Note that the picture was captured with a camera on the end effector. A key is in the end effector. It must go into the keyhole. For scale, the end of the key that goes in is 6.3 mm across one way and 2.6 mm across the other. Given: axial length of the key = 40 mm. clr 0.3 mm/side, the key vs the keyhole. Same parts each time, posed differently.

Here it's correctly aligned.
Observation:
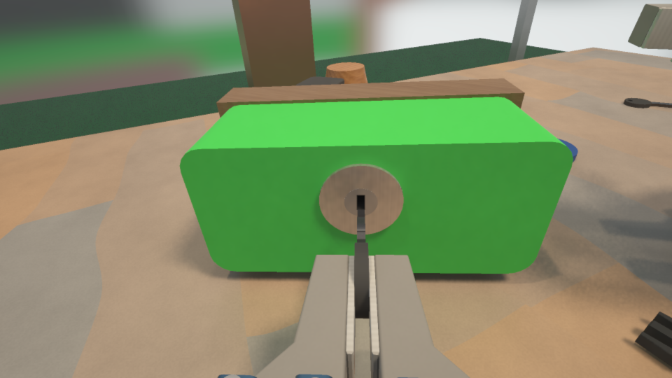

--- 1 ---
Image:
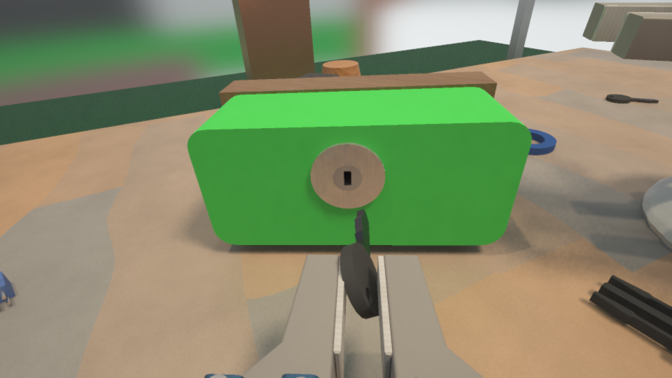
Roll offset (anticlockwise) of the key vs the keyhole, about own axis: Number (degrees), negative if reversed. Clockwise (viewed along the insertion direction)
25

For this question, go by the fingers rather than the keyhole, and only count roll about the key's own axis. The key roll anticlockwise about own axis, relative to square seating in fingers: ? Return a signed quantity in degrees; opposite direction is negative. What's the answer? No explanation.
25

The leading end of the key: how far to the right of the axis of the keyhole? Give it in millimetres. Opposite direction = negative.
6
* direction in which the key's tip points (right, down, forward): [0.06, -0.54, 0.84]

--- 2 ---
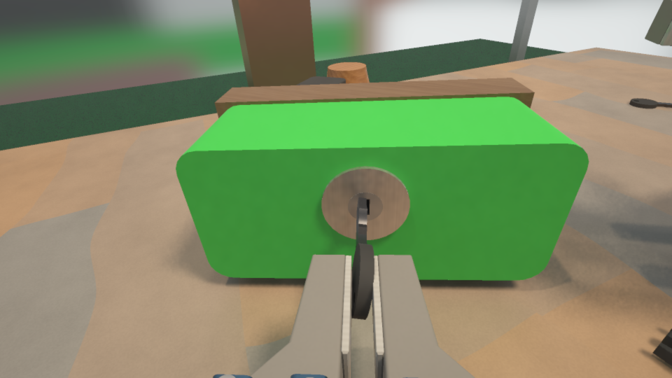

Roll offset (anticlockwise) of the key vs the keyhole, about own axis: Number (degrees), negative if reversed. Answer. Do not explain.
-10

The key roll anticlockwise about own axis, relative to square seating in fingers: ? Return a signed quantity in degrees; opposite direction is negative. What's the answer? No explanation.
-10

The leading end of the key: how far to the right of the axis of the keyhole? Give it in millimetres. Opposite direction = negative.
-1
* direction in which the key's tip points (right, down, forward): [0.07, -0.70, 0.71]

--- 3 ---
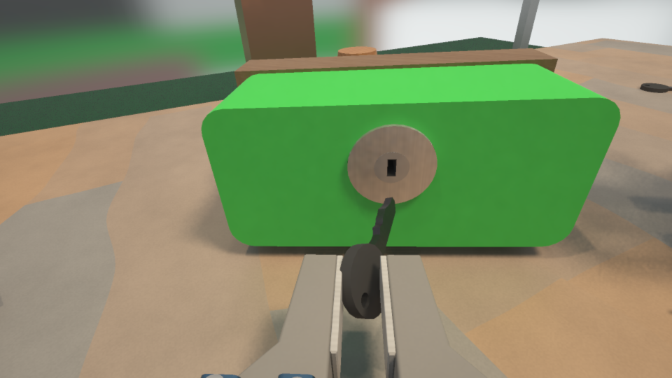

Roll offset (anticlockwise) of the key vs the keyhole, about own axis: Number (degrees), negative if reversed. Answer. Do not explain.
27

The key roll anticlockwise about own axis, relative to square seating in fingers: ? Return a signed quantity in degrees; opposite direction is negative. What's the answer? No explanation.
29

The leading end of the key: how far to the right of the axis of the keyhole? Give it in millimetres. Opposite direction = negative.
-2
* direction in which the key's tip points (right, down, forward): [0.33, -0.70, 0.63]

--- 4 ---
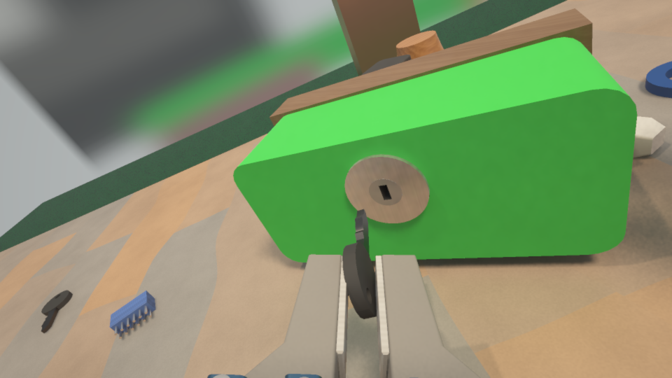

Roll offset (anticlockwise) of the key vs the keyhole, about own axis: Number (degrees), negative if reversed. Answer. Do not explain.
1

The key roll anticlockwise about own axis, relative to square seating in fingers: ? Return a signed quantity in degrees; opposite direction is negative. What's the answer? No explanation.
20

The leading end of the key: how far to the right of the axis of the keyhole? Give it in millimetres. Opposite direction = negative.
-6
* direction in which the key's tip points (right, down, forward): [0.06, -0.54, 0.84]

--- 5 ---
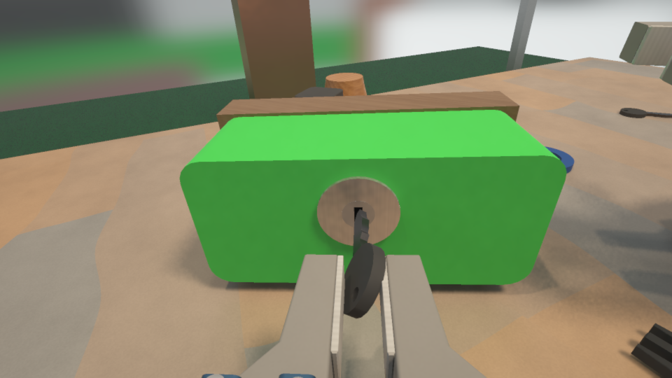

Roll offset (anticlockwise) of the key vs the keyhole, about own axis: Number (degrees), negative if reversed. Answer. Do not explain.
-29

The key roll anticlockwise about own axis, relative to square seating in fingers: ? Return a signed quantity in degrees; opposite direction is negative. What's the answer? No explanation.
-29

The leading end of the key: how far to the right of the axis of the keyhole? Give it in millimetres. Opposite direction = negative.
1
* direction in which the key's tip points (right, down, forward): [0.07, -0.53, 0.84]

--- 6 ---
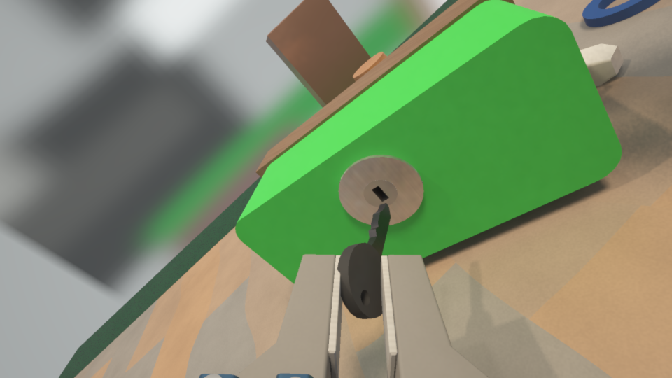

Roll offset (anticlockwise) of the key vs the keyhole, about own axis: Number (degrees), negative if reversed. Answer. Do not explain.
-6

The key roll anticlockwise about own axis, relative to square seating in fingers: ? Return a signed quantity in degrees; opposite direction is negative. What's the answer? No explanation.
32

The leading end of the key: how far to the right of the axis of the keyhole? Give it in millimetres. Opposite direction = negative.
1
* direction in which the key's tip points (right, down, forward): [0.28, -0.63, 0.73]

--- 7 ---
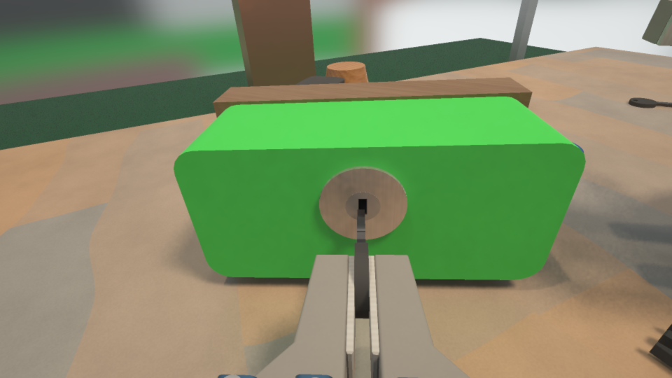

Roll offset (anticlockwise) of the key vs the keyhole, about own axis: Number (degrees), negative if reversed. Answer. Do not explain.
0

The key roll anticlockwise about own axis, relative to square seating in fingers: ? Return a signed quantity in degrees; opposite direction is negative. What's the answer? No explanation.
0

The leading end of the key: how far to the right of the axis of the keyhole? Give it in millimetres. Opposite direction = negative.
-1
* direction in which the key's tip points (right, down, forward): [0.06, -0.54, 0.84]
